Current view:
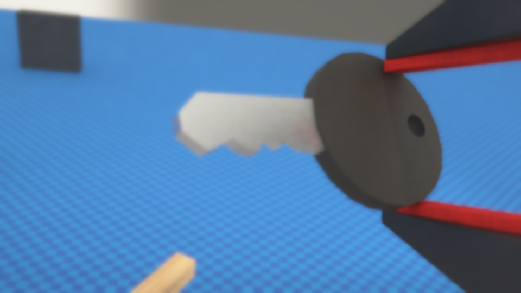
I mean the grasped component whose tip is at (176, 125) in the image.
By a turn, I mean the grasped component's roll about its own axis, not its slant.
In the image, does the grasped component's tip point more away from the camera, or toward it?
Toward
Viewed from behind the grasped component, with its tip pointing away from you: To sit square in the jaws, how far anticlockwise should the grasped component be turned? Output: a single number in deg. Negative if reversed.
23
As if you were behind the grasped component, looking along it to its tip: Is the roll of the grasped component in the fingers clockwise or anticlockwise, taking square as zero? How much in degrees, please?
Clockwise, 23°
